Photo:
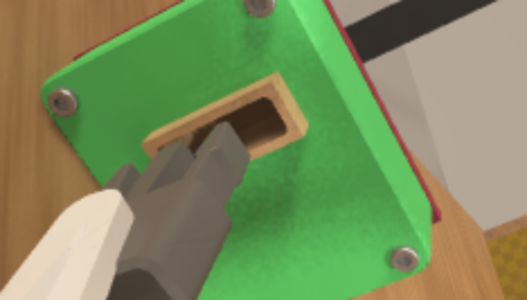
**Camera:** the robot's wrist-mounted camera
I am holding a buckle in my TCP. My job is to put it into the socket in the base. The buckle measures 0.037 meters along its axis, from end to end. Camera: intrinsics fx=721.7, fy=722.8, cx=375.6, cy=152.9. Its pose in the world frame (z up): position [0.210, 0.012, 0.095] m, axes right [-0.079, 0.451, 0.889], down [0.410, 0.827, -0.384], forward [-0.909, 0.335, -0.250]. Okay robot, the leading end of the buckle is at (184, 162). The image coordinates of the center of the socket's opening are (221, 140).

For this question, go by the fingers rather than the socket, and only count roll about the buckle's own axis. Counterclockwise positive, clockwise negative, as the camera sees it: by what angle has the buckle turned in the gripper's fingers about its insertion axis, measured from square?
10°
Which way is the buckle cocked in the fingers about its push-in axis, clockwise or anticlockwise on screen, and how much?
anticlockwise, 10°
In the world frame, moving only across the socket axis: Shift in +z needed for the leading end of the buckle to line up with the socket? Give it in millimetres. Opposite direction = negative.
-1.2
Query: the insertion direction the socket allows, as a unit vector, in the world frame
[-1.00, 0.00, 0.00]
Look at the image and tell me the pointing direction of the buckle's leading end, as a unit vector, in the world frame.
[-0.99, -0.10, 0.11]
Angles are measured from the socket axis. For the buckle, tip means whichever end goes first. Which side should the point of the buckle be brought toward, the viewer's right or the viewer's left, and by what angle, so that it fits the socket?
The viewer's left, 3°
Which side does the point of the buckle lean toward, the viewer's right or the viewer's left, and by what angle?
The viewer's right, 3°
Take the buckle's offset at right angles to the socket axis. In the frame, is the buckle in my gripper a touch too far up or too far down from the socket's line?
up
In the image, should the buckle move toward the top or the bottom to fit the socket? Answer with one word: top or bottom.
bottom
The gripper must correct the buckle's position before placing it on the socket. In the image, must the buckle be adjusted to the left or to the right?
To the right
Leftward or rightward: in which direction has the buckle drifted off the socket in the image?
Leftward
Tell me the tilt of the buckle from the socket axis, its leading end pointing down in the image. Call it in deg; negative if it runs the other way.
-8
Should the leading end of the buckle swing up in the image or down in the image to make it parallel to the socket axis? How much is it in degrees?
8 deg down
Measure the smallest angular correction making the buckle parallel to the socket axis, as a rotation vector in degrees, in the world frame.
[0, -6, -6]
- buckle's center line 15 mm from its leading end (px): (149, 215)
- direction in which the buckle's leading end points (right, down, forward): [0.13, -0.53, 0.84]
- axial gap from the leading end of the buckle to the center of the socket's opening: 18.7 mm
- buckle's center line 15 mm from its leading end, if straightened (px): (152, 203)
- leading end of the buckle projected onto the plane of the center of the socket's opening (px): (215, 121)
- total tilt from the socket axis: 9 deg
